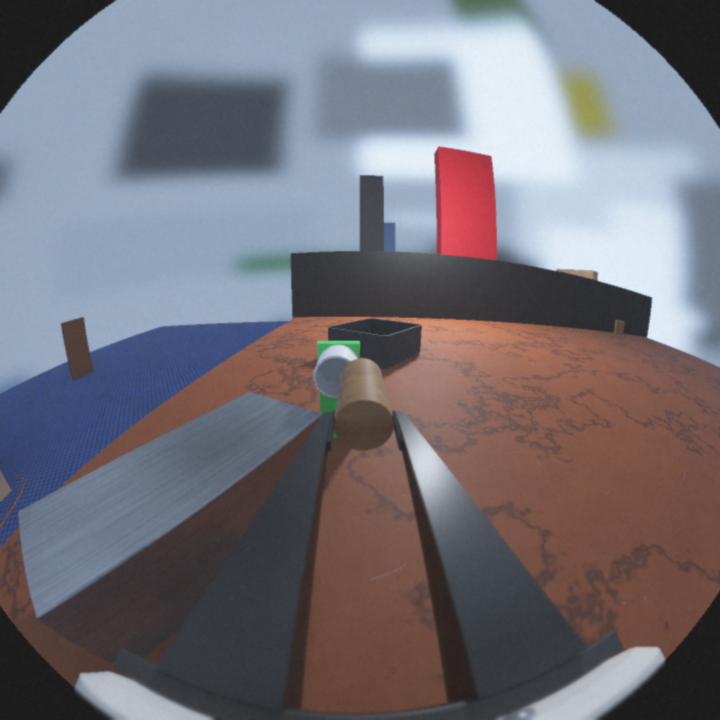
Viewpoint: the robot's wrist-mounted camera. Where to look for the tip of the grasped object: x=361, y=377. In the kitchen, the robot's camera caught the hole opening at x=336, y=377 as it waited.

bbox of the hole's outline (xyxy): [315, 358, 356, 396]
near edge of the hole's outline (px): x=336, y=357
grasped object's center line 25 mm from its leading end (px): x=362, y=393
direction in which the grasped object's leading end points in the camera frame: [0.00, -0.30, 0.95]
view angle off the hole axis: 22°
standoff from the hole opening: 2 mm
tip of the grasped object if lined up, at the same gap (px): x=335, y=378
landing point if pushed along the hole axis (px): x=361, y=377
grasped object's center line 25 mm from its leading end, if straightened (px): x=362, y=393
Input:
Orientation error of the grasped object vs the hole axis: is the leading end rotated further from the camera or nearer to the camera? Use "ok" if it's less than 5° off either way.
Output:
ok
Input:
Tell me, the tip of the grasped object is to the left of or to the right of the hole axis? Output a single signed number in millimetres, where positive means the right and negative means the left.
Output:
17
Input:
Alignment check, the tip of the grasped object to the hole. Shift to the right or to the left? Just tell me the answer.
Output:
left
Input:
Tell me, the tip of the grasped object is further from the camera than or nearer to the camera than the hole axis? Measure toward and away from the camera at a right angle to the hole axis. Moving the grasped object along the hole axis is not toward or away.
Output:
nearer
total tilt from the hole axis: 0°
